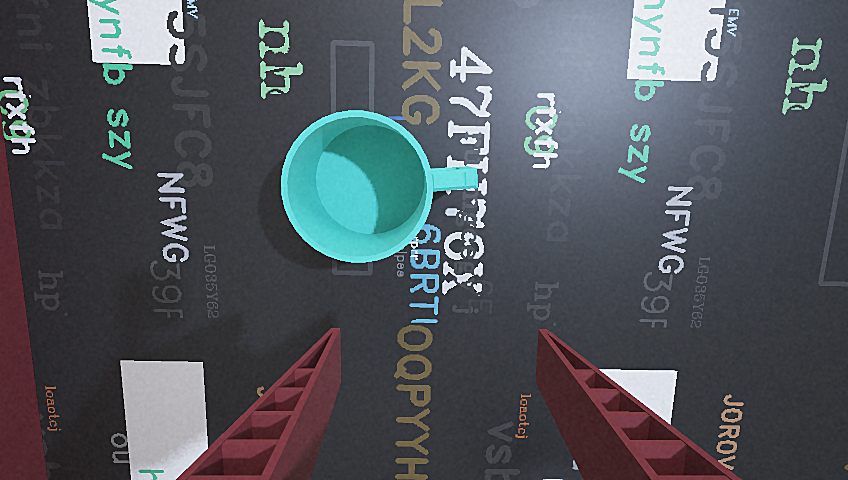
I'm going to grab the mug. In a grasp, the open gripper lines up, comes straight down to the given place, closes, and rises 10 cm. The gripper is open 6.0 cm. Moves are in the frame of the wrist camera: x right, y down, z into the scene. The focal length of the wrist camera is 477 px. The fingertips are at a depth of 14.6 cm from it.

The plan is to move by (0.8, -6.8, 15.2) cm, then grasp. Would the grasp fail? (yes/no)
no

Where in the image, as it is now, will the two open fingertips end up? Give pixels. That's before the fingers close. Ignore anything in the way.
(396, 187) and (492, 188)

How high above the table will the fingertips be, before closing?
6.2 cm

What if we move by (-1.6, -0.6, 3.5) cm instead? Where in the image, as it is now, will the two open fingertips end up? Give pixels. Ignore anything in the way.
(313, 317) and (472, 317)

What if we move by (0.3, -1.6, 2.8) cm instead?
(362, 290) and (527, 292)

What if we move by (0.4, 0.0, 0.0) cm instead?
(354, 354) and (550, 355)

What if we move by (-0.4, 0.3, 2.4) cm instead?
(340, 347) and (509, 347)

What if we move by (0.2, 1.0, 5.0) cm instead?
(367, 350) and (513, 351)

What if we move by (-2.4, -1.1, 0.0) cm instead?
(262, 317) and (459, 319)

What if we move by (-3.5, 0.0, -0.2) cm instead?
(223, 356) and (423, 357)

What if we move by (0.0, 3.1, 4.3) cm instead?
(359, 407) and (511, 407)
